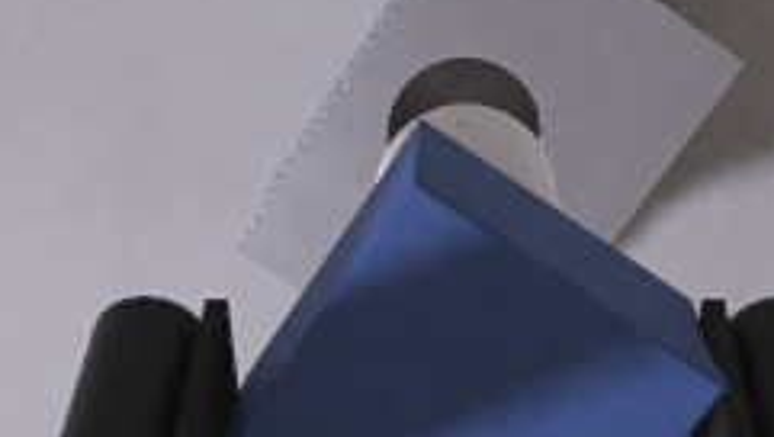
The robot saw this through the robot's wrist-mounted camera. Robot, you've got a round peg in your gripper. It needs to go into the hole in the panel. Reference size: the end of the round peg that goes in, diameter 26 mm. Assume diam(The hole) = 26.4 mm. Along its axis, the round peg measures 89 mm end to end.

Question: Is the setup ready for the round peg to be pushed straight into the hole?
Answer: Yes. It's lined up and straight, so slide it straight in.
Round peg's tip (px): (465, 192)
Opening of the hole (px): (464, 135)
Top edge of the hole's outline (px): (464, 57)
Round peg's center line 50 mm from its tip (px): (465, 299)
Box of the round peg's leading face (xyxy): [376, 104, 554, 277]
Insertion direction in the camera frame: [0.00, -0.35, 0.94]
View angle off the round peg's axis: 14.1 degrees
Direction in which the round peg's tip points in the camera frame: [0.00, -0.34, 0.94]
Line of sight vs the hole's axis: 12.4 degrees
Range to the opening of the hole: 26.0 cm

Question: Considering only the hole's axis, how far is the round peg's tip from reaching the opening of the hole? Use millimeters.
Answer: Can't tell exactly when looking along the axis: roughly 32 to 59 mm. A look from the side would settle it.
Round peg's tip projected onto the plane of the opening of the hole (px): (465, 135)
